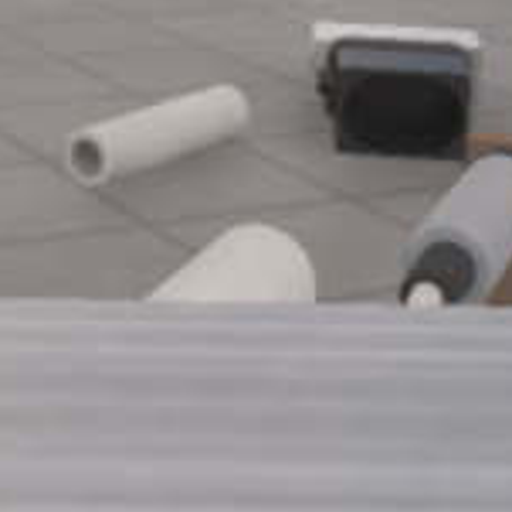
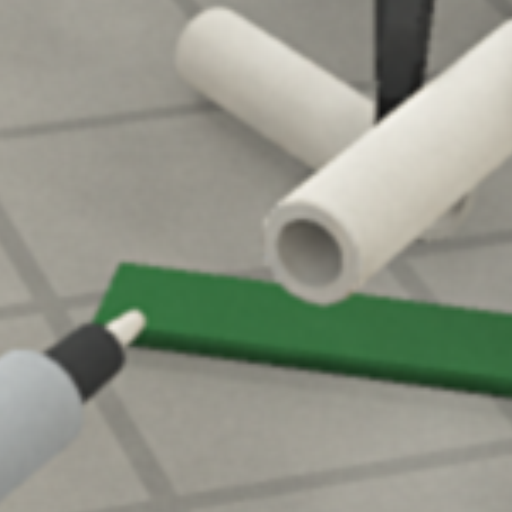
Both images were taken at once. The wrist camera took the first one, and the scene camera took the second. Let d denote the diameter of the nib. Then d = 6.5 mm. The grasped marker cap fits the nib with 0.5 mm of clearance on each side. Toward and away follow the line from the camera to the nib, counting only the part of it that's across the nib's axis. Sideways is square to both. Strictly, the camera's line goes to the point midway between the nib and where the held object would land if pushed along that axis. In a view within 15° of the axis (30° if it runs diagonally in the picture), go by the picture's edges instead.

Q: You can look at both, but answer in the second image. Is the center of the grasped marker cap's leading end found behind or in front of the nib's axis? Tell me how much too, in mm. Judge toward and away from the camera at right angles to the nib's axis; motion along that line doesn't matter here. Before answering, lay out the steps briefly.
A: The second image: leading end at (309, 253), nib at (136, 320)
The first image: leading end at (260, 280), nib at (411, 319)
Let g be the gap along the axis, d the offset away from the second image's camera, and s the offset downward in the second image
s ≈ 5.6 mm
In the second image it looks 17.2 mm out along the axis: 0.68 g - 0.73 d + 0.01 s = 17.2
In the first image it looks -13.3 mm across the axis (right is positive): 0.94 d - 0.35 s = -13.3
Solving: g = 12.3 mm, d = -12.1 mm
Answer: in front, 12.1 mm

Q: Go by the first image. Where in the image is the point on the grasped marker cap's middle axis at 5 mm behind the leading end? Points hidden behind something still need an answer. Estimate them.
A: (243, 297)

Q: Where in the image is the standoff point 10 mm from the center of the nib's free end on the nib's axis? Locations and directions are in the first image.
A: (386, 353)

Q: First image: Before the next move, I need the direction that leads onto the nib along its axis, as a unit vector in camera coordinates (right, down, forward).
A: [0.41, -0.12, 0.90]

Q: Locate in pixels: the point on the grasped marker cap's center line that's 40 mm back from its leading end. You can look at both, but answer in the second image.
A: (494, 99)

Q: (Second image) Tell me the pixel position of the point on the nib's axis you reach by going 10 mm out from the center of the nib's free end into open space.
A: (190, 277)

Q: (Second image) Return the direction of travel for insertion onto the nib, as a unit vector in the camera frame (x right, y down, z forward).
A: [-0.53, 0.47, -0.71]

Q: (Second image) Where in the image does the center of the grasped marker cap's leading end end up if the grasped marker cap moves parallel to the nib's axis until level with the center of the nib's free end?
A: (246, 306)

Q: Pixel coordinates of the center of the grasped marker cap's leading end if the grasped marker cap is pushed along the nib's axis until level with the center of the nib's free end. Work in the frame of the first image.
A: (298, 244)

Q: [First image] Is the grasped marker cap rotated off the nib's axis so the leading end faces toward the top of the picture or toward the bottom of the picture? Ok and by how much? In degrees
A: 0 degrees

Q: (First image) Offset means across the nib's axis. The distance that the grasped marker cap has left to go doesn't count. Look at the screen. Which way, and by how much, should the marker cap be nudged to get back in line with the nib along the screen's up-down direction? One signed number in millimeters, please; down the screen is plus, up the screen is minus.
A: +6.1 mm

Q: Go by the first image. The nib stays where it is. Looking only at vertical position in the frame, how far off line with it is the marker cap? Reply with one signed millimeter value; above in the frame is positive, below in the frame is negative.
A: +6.1 mm
